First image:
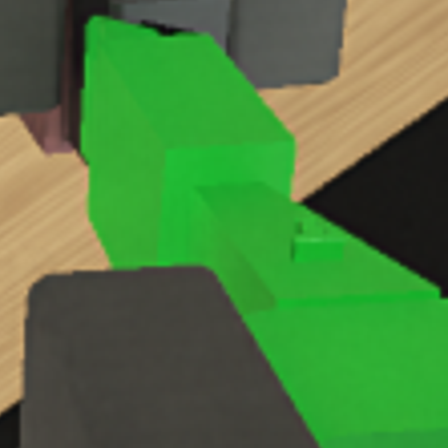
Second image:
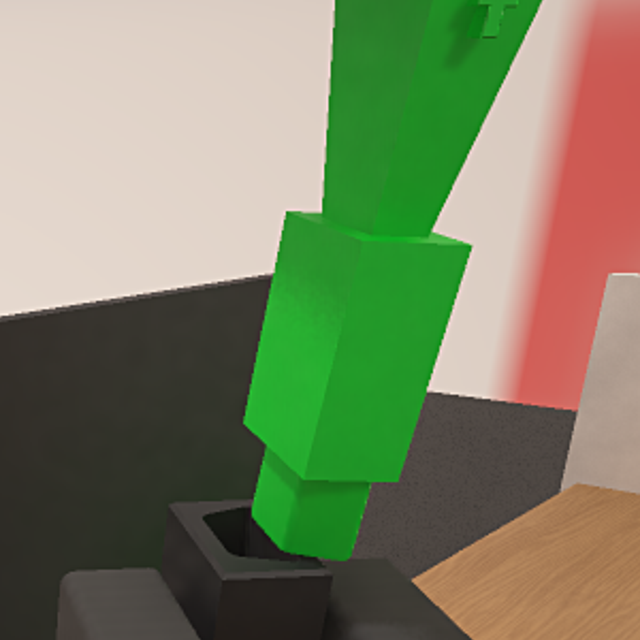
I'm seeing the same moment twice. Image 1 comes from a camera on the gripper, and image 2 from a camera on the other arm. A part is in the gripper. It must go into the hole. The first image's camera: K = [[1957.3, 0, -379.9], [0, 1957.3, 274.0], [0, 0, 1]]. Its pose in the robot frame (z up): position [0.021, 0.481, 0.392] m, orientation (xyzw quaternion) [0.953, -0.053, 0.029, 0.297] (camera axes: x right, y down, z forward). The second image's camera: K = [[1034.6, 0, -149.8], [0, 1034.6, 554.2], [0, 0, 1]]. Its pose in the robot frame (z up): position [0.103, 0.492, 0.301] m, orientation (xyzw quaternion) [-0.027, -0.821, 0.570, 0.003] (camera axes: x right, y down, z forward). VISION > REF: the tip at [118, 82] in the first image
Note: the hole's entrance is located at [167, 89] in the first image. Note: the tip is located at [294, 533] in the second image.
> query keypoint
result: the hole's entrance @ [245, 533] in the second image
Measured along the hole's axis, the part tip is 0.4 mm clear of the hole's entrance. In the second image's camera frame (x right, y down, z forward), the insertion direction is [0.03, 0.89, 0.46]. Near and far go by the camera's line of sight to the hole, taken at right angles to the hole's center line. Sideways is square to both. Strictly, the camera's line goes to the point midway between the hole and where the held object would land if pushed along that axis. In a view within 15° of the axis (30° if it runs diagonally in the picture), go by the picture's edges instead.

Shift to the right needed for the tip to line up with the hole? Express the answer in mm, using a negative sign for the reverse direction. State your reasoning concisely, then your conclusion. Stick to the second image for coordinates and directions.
Tip at [294, 533], hole at [245, 533]
Gap along the axis ≈ 0.4 mm
Pushed straight in, it lands at [293, 537]
Its miss has a component of 48.0 px to the right
Scale that way ≈ 12.3 px/mm
Offset = 48.0 / 12.3 = 3.9 mm
So: -3.9
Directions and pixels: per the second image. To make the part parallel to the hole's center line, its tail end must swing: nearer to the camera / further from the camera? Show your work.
If it were straight, the part would be seen about 65° from end-on
It's seen about 68° from end-on
Its tail end leans 68 - 65 = 3° further from the camera, so its tip points nearer to the camera
So: nearer
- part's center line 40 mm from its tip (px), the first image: [297, 368]
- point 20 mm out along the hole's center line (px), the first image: [272, 207]
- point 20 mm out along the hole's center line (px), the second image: [281, 306]
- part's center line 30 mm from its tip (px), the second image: [387, 166]
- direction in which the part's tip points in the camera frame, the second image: [-0.04, 0.89, 0.45]
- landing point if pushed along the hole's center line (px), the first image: [117, 80]
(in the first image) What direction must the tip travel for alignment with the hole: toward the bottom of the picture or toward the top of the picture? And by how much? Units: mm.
down, 0.9 mm
